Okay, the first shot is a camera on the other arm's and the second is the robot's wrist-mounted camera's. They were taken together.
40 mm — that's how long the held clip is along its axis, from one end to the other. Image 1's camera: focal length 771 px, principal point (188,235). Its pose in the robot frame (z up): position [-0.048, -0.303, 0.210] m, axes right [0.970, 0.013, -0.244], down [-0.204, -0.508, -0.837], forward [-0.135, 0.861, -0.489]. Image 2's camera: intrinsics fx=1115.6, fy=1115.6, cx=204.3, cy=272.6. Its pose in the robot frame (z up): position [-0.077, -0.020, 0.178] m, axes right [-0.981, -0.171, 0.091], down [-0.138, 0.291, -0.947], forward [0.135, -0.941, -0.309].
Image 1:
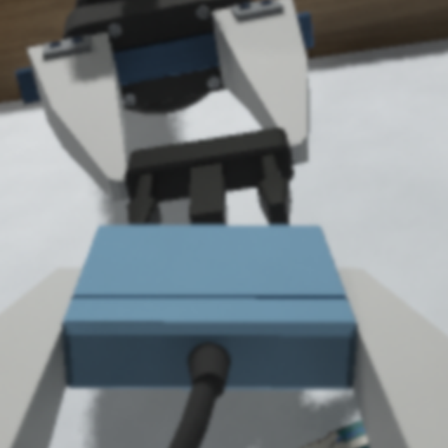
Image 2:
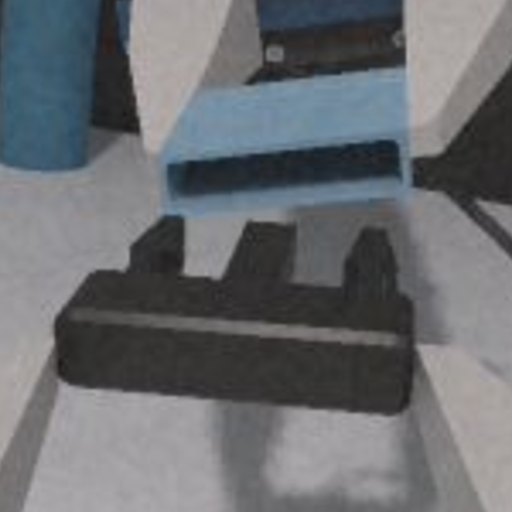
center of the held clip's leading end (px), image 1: (208,228)
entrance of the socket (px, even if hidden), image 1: (209,253)
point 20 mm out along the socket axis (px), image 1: (209,213)
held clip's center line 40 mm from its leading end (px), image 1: (208,155)
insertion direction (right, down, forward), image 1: [-0.02, 0.37, -0.93]
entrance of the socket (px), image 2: (281,175)
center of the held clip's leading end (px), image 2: (271,243)
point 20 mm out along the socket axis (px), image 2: (267,226)
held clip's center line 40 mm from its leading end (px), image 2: (228,364)
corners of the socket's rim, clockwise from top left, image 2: (163,163), (398,138), (403,187), (172,210)
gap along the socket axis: 19.3 mm
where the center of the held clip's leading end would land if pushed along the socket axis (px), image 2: (284,192)
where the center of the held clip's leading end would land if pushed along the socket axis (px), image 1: (208,268)
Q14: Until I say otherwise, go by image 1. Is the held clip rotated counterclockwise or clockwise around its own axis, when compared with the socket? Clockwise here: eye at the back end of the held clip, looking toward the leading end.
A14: clockwise
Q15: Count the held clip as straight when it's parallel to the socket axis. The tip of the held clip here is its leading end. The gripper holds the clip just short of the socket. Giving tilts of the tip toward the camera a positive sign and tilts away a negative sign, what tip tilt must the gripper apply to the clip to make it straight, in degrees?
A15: +5°
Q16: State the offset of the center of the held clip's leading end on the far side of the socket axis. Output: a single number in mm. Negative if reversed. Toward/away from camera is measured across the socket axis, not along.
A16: +2.9
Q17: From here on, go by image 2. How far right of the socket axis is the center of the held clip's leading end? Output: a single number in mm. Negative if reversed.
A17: +1.1
